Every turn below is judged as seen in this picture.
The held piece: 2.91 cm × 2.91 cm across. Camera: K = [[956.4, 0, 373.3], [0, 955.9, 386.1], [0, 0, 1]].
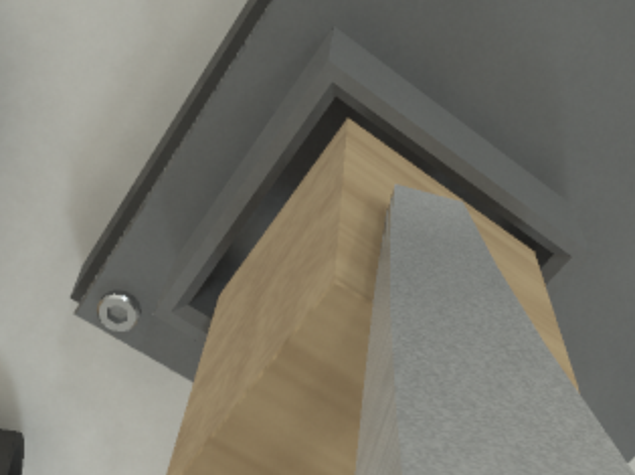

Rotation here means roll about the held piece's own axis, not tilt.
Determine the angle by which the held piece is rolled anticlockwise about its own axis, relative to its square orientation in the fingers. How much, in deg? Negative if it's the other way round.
-20.6
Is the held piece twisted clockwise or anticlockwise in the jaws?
Clockwise
